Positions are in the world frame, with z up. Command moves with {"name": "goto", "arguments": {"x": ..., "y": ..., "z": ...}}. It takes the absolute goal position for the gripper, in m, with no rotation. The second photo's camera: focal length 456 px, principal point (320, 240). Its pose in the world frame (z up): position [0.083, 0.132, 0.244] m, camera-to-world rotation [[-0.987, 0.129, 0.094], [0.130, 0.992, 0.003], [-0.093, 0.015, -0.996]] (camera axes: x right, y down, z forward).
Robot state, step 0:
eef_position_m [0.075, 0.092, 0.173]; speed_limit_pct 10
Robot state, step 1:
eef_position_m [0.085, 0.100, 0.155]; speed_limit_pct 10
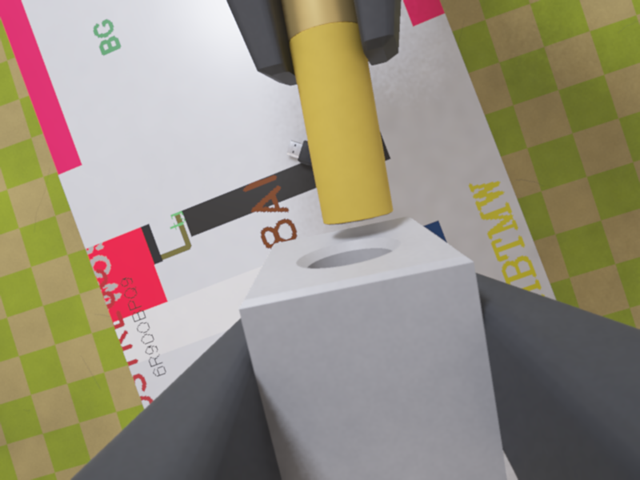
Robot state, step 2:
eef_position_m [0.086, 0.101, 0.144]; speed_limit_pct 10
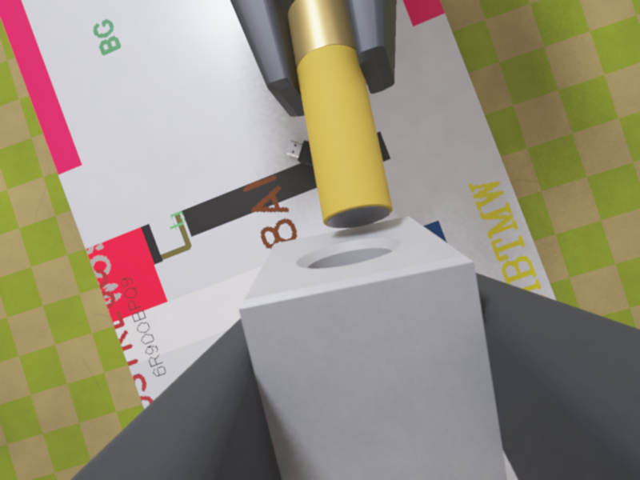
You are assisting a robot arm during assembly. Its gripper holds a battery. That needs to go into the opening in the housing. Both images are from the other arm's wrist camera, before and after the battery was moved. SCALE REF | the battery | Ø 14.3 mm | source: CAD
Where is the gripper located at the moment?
[0.086, 0.101, 0.144]

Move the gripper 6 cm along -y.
{"name": "goto", "arguments": {"x": 0.086, "y": 0.041, "z": 0.144}}

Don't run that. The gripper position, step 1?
[0.085, 0.100, 0.155]
